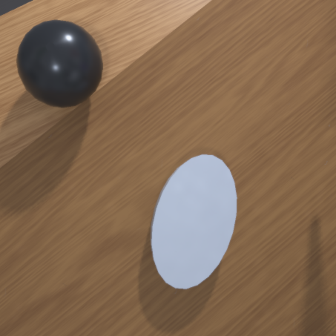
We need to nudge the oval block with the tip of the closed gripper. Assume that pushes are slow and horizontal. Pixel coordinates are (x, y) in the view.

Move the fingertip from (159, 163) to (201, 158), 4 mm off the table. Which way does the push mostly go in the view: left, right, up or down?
right

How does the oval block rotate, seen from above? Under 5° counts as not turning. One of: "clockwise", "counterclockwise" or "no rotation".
clockwise
